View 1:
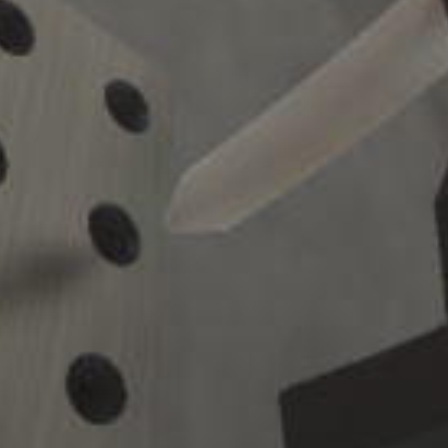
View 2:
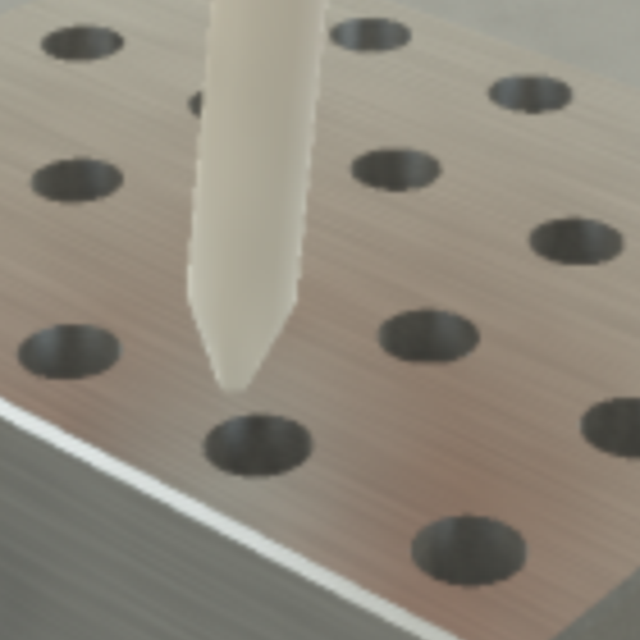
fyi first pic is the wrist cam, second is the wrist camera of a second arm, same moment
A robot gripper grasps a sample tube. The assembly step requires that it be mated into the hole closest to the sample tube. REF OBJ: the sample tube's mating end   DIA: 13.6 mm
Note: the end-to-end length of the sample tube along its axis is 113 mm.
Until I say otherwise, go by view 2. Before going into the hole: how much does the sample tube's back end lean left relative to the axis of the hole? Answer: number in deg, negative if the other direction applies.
-6
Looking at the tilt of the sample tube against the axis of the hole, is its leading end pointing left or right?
left
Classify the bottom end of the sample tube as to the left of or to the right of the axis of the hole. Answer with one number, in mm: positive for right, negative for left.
-3.1
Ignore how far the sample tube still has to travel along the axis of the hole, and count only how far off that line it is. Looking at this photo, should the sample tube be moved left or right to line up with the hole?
It should be moved right.
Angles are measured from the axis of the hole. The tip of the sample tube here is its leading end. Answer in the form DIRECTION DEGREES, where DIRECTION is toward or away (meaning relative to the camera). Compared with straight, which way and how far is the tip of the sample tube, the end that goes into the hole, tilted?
toward 7
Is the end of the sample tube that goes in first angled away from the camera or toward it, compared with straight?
toward
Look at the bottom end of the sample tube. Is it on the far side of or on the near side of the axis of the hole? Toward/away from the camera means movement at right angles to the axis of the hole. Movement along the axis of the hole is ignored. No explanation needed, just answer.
near side
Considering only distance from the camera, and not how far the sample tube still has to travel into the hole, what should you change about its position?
Move it farther from the camera
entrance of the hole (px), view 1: (114, 234)
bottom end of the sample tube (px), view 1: (169, 225)
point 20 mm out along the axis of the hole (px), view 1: (189, 197)
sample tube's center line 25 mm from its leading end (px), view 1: (254, 167)
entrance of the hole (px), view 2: (258, 445)
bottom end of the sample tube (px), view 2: (232, 385)
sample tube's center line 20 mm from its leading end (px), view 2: (246, 237)
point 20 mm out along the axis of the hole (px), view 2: (256, 310)
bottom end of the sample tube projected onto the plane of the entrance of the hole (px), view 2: (234, 457)
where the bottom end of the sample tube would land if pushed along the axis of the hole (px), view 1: (129, 243)
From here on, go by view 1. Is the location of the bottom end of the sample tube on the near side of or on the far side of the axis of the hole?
far side
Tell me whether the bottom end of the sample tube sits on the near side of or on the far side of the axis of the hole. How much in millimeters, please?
far side, 2.7 mm
